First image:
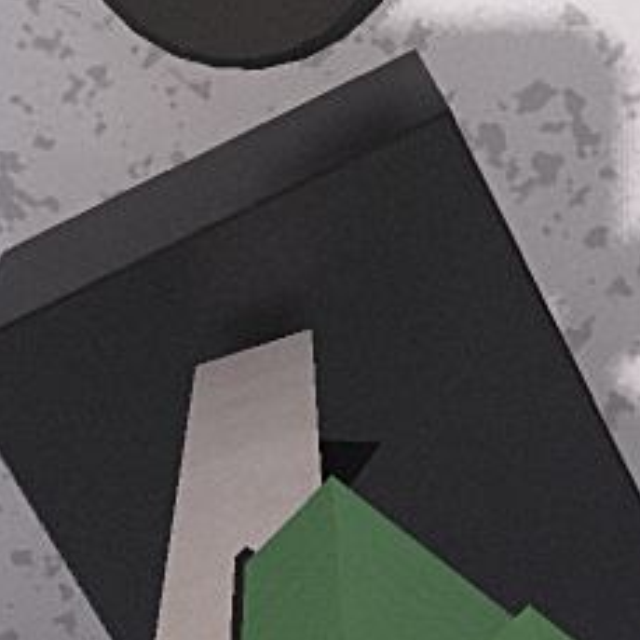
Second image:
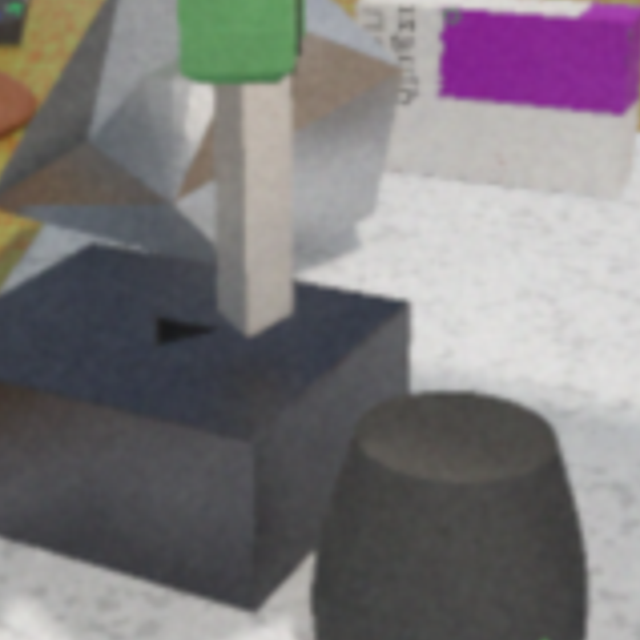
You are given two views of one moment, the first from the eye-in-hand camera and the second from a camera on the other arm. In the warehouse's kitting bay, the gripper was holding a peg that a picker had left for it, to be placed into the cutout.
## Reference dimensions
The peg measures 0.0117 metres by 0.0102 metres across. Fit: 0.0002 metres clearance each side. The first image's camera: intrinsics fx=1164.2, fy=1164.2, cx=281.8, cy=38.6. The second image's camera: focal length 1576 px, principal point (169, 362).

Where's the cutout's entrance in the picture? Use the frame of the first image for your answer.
(319, 473)
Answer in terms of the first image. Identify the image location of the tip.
(265, 376)
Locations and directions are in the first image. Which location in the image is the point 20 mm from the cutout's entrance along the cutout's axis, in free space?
(327, 603)
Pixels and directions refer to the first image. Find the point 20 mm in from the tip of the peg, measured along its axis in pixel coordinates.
(262, 495)
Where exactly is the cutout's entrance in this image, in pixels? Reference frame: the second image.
(178, 329)
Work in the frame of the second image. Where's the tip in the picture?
(252, 322)
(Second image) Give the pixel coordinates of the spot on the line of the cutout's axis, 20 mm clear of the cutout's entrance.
(174, 213)
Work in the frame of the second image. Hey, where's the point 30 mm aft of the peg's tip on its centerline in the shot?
(249, 137)
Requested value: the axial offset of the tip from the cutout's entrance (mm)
4.4 mm
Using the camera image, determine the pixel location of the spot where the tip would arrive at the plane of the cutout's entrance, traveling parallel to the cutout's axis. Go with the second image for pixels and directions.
(252, 348)
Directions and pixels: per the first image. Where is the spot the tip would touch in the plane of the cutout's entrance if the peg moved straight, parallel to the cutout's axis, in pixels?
(265, 355)
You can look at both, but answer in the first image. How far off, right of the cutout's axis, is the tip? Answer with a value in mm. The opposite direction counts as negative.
-5.2
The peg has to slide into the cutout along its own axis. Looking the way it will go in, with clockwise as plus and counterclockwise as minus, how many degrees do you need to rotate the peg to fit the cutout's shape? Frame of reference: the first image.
+22.1°
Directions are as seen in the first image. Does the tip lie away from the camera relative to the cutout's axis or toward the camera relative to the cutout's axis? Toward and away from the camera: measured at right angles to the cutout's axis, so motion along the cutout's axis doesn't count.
toward
